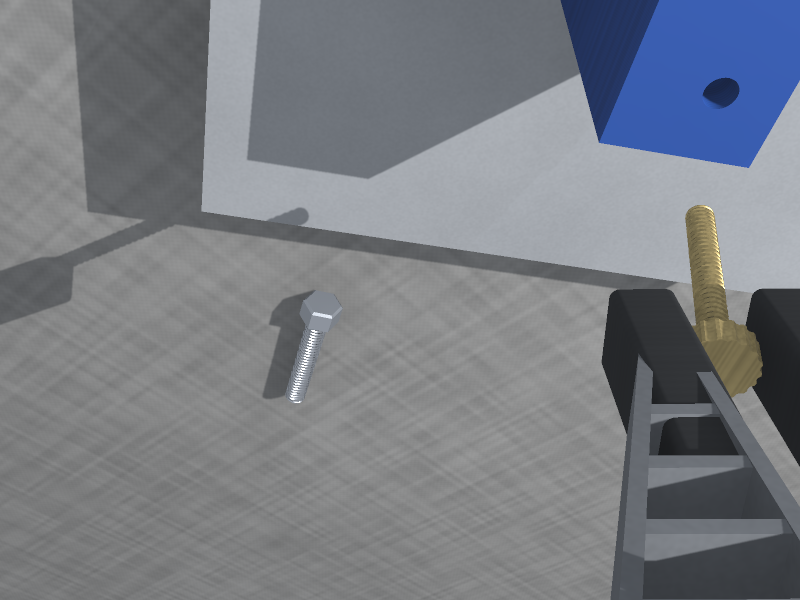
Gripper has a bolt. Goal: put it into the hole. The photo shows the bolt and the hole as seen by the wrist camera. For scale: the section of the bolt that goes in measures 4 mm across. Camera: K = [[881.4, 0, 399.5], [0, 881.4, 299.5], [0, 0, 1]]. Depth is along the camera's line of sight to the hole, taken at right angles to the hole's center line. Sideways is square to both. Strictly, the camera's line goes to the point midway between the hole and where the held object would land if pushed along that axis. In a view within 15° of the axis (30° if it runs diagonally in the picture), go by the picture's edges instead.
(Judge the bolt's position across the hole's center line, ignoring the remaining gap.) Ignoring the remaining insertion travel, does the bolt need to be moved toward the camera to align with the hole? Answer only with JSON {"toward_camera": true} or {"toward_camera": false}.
{"toward_camera": true}

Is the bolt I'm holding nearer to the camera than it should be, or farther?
It's farther than it should be.

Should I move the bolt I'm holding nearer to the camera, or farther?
I should move it nearer.

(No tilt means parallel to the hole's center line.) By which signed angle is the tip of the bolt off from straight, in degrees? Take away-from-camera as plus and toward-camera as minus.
+9°

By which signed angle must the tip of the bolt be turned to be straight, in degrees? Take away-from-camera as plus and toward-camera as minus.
-9°

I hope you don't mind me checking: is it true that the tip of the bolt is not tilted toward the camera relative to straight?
Yes

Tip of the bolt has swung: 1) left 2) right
2

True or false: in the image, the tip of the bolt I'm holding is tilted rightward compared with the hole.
True

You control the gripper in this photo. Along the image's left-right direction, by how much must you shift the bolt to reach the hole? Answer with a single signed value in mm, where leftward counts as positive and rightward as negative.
-8.4 mm

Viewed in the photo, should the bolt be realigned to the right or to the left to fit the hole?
Right
